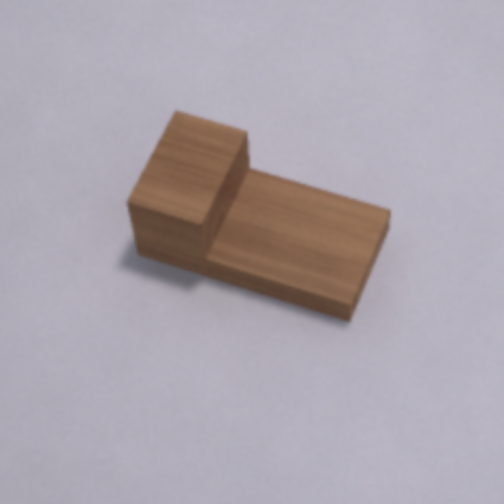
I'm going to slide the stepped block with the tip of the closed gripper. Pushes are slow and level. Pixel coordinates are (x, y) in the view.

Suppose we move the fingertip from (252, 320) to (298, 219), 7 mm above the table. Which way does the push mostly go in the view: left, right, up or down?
up

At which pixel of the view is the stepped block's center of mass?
(236, 214)

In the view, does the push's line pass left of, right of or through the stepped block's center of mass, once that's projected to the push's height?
Right of it

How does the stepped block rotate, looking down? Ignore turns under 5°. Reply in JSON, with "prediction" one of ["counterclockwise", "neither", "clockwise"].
{"prediction": "counterclockwise"}
